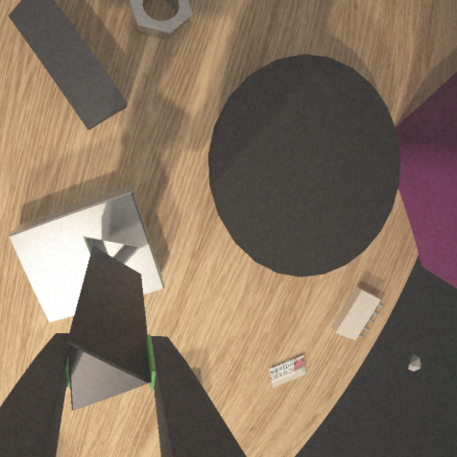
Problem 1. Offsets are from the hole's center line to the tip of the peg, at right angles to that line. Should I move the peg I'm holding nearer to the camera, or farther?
I should move it nearer.

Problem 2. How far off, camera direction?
1.8 mm too far from the camera.

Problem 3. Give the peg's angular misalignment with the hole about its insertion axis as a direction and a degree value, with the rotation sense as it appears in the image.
clockwise 21 deg

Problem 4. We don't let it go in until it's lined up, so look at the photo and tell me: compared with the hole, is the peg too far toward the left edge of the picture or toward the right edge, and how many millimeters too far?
Toward the right edge, 0.9 mm
